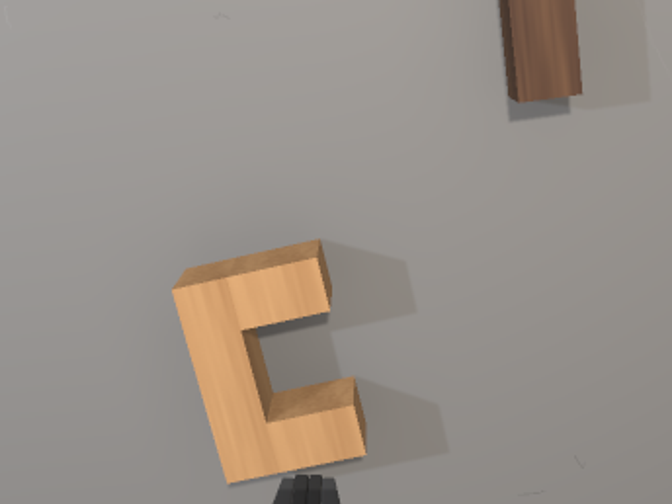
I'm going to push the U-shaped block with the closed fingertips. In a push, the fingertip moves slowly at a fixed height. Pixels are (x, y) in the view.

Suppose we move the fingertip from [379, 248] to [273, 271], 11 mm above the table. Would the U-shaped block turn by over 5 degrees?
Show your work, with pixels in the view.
In the view, it goes mostly left.
The center of mass is at [263, 362].
The push's line passes above the center of mass.
Pushing left, above the center of mass, turns it counterclockwise.
Answer: Yes.
